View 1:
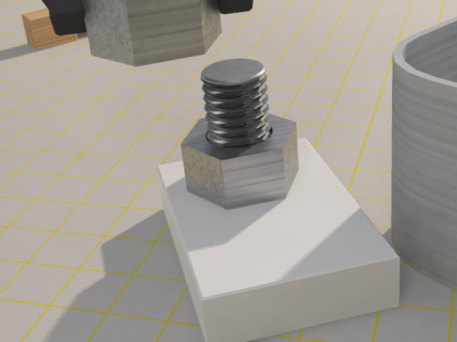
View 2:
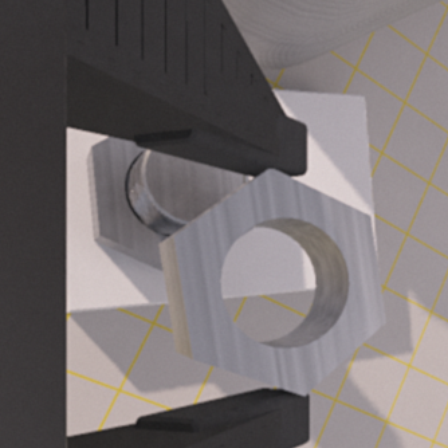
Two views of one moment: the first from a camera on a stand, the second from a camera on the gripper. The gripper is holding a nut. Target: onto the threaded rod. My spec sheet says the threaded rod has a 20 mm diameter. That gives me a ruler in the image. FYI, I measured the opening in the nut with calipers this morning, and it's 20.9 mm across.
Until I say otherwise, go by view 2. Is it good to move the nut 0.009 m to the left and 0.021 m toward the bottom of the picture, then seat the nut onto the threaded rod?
No. That move goes the wrong way. Move the nut 0.009 m to the left and 0.021 m toward the top of the picture. Then slide it straight on.
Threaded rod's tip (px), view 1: [232, 69]
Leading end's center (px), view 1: [157, 44]
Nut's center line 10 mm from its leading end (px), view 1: [153, 8]
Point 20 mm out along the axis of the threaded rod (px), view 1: [226, 3]
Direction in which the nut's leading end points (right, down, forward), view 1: [0.09, 0.89, 0.45]
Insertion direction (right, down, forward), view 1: [0.09, 0.88, 0.47]
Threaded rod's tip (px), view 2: [196, 175]
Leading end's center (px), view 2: [260, 284]
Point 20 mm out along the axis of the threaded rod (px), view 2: [220, 158]
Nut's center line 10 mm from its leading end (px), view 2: [275, 283]
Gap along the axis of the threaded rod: 0.013 m
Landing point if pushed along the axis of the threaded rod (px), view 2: [241, 285]
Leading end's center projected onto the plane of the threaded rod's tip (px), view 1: [164, 89]

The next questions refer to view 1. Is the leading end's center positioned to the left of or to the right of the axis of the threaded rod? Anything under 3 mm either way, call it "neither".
Left

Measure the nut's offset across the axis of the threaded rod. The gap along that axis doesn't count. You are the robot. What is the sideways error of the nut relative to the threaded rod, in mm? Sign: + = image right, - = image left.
-20 mm

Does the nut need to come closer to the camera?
No.

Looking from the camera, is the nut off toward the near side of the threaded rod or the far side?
Near side
